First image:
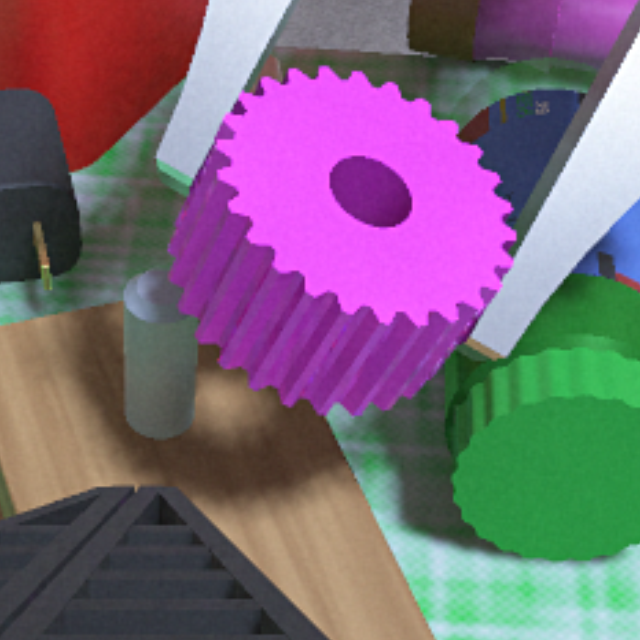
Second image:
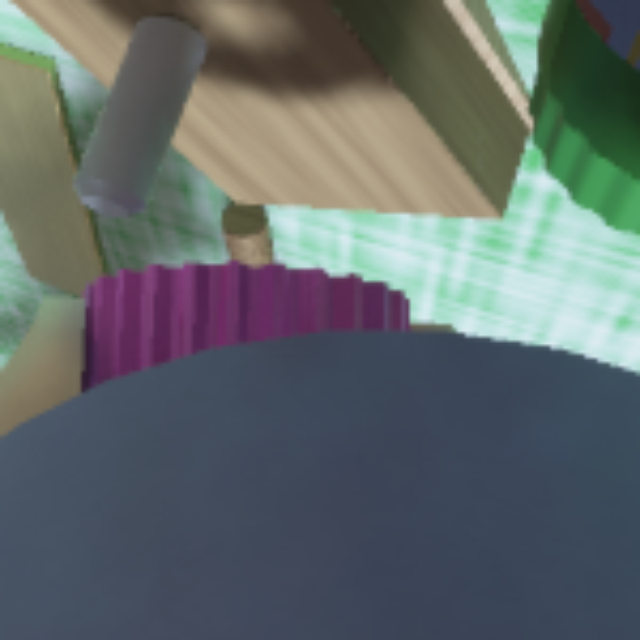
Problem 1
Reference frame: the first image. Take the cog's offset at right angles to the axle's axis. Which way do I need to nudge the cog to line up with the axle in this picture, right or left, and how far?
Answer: Left, 23 mm
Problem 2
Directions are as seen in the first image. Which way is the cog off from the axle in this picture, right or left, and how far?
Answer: Right, 23 mm
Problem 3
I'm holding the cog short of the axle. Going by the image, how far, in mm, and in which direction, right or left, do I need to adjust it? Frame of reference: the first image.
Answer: 23 mm, left
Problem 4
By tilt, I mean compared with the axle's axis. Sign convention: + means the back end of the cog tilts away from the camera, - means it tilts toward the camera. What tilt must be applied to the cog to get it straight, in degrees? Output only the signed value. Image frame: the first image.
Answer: +6
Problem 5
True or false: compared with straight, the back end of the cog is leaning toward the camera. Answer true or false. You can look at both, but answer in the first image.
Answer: true
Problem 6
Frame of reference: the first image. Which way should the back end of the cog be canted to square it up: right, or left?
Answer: It should be canted left.
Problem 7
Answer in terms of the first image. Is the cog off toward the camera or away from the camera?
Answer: toward the camera
